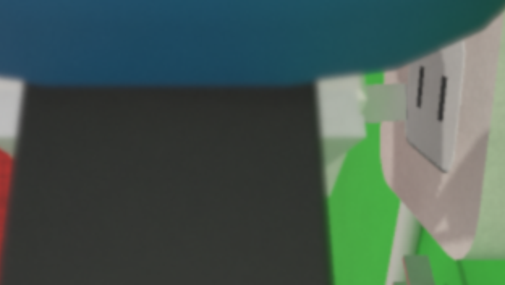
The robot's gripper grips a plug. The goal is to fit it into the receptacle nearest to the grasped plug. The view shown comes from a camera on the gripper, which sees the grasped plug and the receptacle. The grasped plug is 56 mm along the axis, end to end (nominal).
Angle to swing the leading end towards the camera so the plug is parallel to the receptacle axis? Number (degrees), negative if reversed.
8
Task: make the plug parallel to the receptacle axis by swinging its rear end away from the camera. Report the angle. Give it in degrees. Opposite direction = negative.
8
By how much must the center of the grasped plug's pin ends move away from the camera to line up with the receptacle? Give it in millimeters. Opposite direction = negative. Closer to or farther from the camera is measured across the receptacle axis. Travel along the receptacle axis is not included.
-0.2
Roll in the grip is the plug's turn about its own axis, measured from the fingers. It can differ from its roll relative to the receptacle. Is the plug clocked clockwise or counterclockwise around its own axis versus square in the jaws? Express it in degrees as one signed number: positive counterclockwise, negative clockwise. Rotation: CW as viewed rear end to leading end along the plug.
-29
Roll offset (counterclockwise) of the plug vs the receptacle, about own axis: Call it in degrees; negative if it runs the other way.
13
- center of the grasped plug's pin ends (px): [391, 104]
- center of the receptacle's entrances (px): [430, 92]
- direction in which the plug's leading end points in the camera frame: [0.99, -0.06, 0.13]
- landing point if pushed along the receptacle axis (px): [430, 104]
